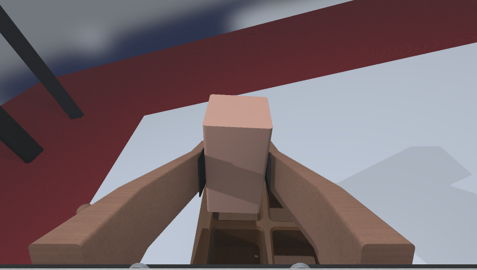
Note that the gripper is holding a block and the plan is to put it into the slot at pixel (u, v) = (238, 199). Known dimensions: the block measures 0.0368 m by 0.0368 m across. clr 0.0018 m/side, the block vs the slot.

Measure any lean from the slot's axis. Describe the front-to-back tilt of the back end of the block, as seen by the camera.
Leaning away from the camera

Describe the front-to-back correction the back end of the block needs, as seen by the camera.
Leaning toward the camera

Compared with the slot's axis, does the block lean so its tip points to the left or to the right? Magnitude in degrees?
Left, 2 deg

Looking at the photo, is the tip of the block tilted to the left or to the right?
To the left.

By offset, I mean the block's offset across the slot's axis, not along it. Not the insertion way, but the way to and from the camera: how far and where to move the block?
22 mm farther from the camera

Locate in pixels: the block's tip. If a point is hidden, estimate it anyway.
(234, 192)

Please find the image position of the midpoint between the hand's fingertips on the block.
(236, 156)

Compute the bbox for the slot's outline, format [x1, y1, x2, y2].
[214, 182, 261, 219]

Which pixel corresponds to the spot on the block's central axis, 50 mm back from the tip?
(236, 139)

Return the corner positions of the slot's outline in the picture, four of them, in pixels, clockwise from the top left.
(219, 182), (259, 183), (261, 219), (214, 218)

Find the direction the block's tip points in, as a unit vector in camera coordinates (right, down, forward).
[-0.06, 0.81, 0.58]

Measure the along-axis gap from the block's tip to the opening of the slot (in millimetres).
38 mm

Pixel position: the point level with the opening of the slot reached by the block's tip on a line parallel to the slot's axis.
(234, 220)

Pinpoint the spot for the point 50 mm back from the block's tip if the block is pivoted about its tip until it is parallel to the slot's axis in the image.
(234, 141)
